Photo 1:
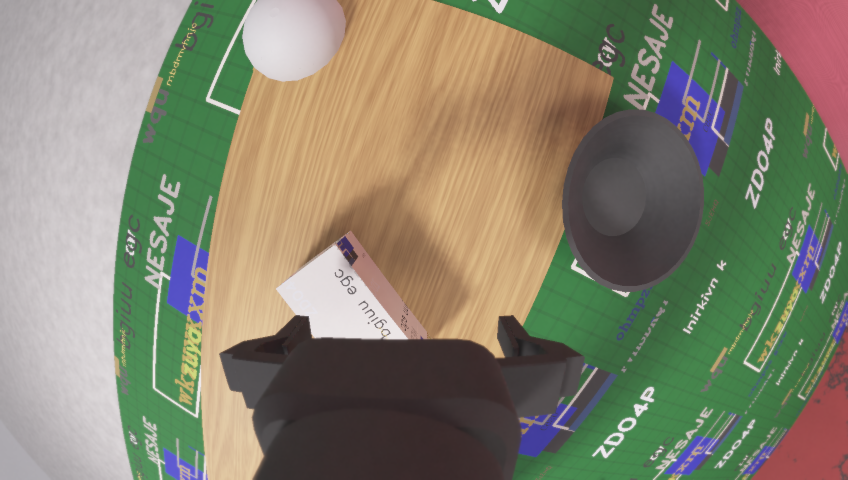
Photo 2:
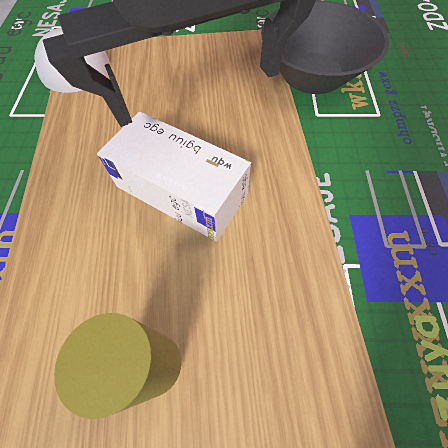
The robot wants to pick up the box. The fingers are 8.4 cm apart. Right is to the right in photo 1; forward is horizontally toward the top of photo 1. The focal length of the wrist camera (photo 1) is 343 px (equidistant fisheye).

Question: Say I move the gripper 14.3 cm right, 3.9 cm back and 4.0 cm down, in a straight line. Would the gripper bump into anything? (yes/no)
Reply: no

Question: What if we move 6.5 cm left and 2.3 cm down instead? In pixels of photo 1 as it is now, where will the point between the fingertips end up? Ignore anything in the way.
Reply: (283, 304)

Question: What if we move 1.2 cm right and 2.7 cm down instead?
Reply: (429, 304)
